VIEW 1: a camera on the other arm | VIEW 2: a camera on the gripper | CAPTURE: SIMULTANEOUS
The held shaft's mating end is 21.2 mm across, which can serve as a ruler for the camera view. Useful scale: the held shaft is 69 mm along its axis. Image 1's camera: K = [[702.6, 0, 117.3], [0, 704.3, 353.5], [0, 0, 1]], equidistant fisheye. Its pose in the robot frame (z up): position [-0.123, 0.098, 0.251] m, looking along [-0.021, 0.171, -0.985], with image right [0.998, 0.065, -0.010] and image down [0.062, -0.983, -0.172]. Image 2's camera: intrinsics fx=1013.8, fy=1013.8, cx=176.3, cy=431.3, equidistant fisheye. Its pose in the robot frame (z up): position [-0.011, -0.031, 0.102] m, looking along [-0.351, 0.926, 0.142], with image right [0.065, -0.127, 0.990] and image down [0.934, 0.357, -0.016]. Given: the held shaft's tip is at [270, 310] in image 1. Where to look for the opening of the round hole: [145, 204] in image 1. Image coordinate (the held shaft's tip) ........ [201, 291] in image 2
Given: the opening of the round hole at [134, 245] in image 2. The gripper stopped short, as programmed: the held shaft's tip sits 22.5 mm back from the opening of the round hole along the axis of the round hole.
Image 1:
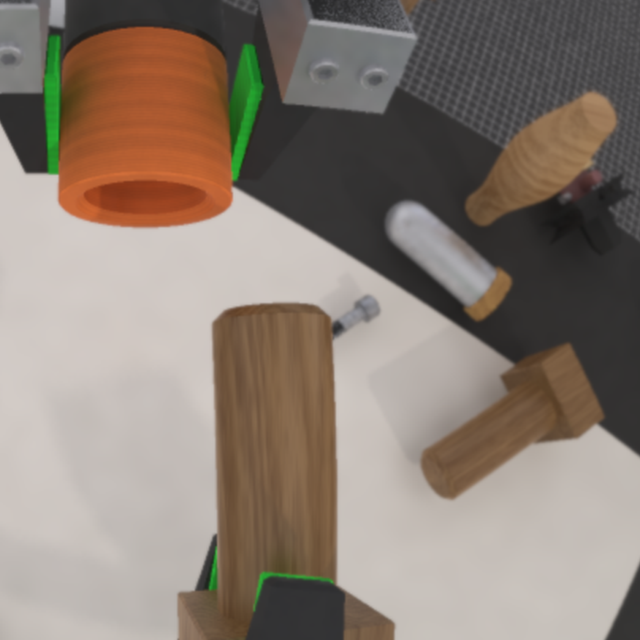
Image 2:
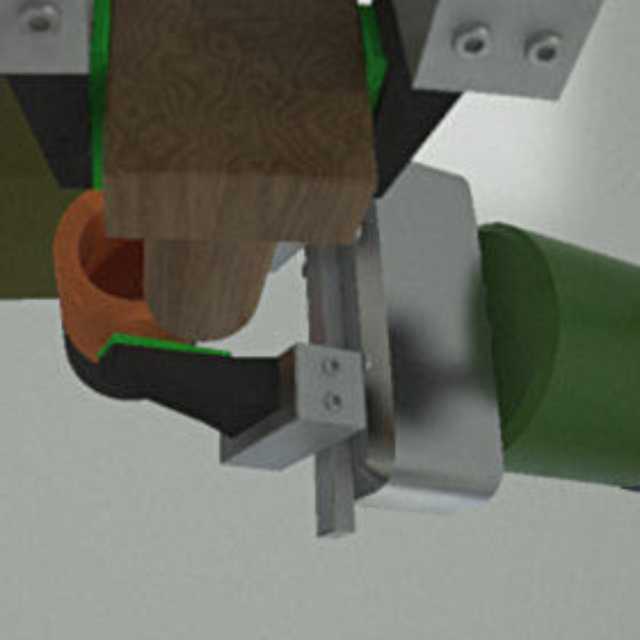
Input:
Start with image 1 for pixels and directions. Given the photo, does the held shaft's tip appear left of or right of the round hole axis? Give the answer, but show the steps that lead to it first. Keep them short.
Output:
Tip at [270, 310], round hole at [145, 204]
Gap along the axis ≈ 22.5 mm
Pushed straight in, it lands at [266, 188]
Its miss has a component of 121.5 px right
Scale that way ≈ 5.31 px/mm
Offset = 121.5 / 5.31 = 22.9 mm
Final answer: right
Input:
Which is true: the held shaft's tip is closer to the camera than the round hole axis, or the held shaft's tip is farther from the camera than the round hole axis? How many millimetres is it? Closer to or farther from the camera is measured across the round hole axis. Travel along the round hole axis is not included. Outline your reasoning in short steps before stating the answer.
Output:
Image 1: tip at [270, 310], round hole at [145, 204]
Image 2: tip at [201, 291], round hole at [134, 245]
Let g be the gap along the axis, d the offset away from image 1's camera, and s the offset to the right in image 1
s ≈ 22.9 mm
In image 1 it looks 18.2 mm out along the axis: 0.95 g + 0.31 d - 0.03 s = 18.2
In image 2 it looks 12.5 mm across the axis (right is positive): -0.98 d + 0.2 s = 12.5
Solving: g = 22.5 mm, d = -8.1 mm
Final answer: 8.1 mm closer
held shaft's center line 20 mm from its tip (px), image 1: [275, 424]
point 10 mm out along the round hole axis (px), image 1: [145, 253]
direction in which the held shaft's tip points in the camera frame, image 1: [-0.03, -1.00, 0.08]
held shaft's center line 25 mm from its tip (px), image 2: [211, 229]
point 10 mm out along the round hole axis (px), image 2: [135, 222]
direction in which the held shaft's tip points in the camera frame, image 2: [-0.04, 0.27, 0.96]
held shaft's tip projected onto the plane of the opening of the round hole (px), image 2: [192, 339]
